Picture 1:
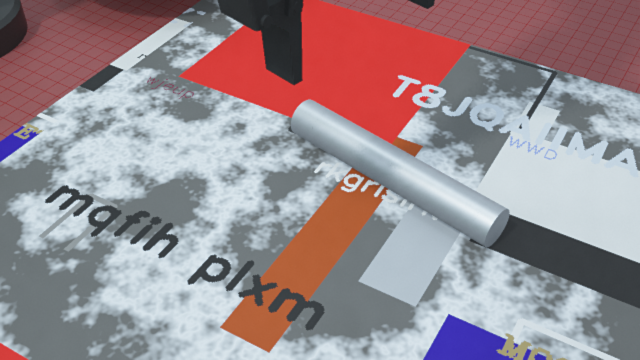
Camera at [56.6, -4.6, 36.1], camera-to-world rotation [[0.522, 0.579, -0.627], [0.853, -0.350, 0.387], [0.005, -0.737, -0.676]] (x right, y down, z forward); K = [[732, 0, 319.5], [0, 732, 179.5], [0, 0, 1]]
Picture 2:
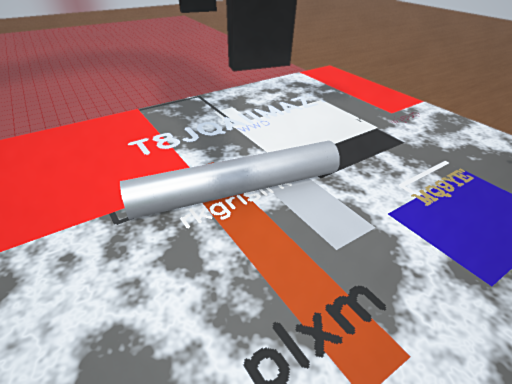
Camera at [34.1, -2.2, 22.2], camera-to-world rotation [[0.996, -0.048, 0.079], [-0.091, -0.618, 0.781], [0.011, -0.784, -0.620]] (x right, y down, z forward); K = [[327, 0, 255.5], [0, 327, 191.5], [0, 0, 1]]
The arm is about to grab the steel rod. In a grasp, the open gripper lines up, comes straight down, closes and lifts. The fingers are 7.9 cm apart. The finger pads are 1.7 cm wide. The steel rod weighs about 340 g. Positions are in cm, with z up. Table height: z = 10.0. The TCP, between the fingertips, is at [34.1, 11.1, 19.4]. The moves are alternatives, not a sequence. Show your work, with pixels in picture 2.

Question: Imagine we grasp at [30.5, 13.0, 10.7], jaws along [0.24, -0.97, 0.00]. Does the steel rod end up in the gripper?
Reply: Open fingertips: [159, 155] and [177, 237]
Their height above the table: 0.7 cm
Way in: clear.
The fingers overlap it by 1.4 cm from their tips.
Width at the pads: 2.1 cm
Once gripped, the pads press on it head-on.
Weight: about 340 g
Center of mass: [237, 176], 4.1 cm horizontally from the middle of where it's gripped
The pads can hold that.
Answer: Yes

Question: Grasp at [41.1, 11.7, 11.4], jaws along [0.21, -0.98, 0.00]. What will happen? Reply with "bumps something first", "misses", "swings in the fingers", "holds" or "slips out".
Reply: Open fingertips: [323, 148] and [400, 232]
Their height above the table: 1.4 cm
Way in: a finger hits the steel rod at [328, 141].
Answer: bumps something first
